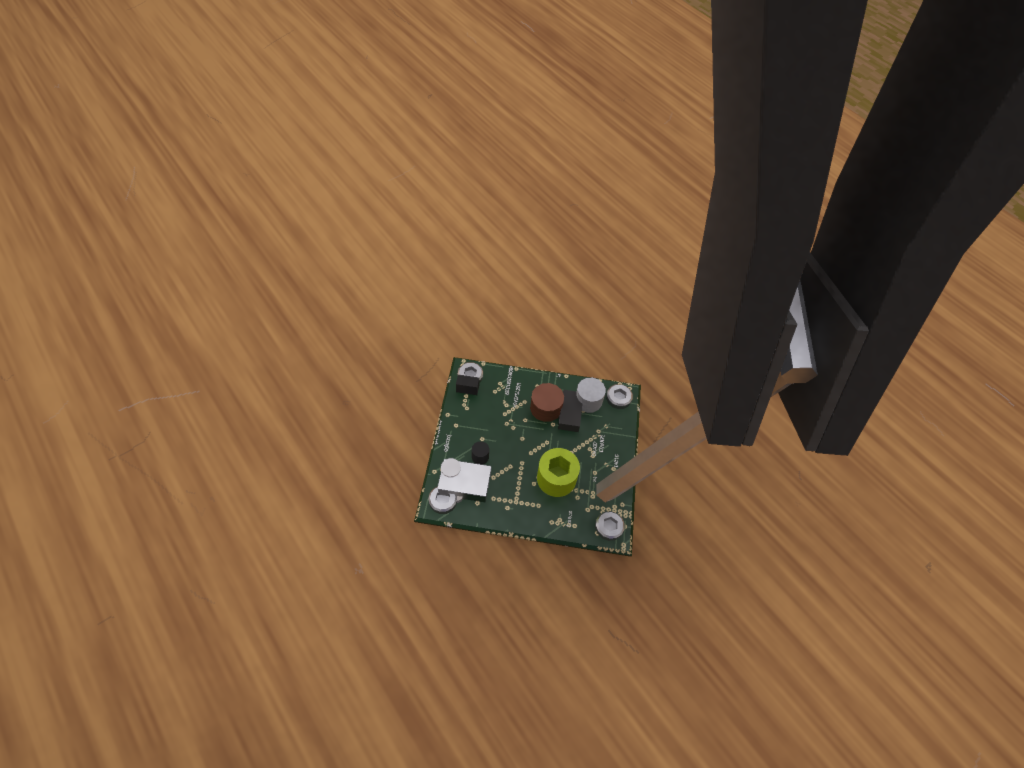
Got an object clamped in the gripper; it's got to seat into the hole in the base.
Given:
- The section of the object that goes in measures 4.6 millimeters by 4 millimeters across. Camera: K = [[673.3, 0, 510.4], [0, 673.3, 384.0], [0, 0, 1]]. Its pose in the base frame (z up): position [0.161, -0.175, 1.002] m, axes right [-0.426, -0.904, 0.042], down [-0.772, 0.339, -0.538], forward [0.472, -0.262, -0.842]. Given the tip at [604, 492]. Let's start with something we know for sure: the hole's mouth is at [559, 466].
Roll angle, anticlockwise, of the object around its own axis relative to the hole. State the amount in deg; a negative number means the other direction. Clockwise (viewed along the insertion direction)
5
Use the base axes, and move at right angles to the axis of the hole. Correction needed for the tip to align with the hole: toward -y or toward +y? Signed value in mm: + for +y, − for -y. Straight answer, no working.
2.4
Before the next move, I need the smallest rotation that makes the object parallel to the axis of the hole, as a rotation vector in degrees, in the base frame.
[-15, 11, 0]
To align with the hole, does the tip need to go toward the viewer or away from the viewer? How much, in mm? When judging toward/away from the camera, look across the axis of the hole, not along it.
7.7 mm away
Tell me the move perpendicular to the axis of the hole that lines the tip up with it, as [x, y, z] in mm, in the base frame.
[12.9, 2.4, 0.0]
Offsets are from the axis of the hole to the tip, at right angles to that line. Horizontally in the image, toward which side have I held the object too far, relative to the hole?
The right.
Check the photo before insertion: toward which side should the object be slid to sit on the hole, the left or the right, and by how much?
The left, 10.7 mm
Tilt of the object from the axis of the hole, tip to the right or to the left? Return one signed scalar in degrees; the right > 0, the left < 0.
-19
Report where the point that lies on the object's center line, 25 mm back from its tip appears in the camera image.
[672, 445]
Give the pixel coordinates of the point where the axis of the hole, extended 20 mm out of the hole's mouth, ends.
[569, 422]
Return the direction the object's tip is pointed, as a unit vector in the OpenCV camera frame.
[-0.35, 0.45, 0.82]
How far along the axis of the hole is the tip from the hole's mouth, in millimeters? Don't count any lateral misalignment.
10.6 mm
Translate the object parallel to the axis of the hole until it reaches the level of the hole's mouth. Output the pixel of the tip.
[596, 511]
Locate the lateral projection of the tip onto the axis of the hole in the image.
[564, 444]
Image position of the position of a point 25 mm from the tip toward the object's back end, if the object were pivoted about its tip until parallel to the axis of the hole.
[627, 433]
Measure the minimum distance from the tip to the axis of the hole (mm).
13.1
